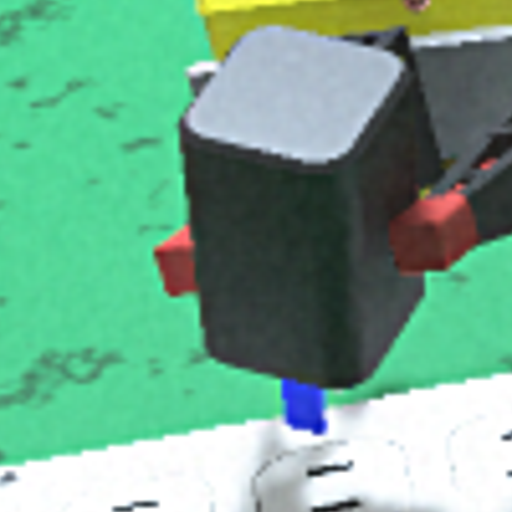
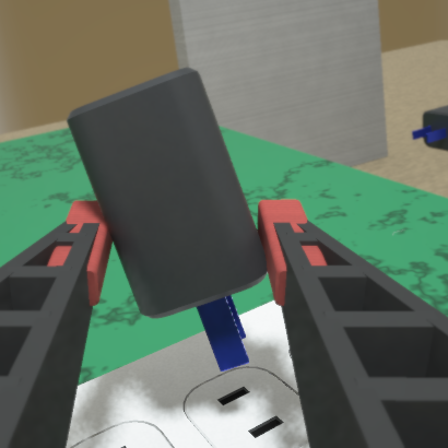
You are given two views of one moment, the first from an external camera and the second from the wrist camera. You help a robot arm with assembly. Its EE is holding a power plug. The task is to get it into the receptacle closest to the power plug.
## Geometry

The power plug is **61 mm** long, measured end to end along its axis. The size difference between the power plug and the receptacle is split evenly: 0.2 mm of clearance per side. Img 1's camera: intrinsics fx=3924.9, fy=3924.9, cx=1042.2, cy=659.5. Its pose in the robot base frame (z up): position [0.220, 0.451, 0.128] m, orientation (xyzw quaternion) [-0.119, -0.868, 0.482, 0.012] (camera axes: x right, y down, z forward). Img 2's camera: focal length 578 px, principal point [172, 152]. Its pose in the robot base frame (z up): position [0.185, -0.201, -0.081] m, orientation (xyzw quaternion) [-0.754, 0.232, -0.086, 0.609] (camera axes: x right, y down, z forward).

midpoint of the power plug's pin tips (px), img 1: [323, 404]
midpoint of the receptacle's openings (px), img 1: [332, 488]
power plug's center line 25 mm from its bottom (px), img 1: [312, 281]
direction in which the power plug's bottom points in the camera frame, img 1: [-0.06, 0.70, 0.71]
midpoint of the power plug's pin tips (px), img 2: [234, 353]
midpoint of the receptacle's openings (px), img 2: [249, 410]
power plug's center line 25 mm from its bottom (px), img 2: [194, 246]
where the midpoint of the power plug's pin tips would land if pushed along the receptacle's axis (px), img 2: [242, 412]
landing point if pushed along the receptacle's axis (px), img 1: [341, 488]

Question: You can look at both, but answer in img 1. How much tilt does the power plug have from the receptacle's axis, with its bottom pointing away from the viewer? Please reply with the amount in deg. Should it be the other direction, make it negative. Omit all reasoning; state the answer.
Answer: 15

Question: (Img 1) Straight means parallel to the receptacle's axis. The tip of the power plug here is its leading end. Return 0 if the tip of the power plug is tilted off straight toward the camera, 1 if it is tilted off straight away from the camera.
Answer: 1

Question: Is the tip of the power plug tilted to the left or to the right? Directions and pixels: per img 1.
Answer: The tip is tilted to the left.

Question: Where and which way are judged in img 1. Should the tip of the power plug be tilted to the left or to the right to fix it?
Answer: The tip should be tilted to the right.

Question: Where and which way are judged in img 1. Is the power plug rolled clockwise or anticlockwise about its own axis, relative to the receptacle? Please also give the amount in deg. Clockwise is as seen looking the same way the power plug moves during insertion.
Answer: 29° clockwise

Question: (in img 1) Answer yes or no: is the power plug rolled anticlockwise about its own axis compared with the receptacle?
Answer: no
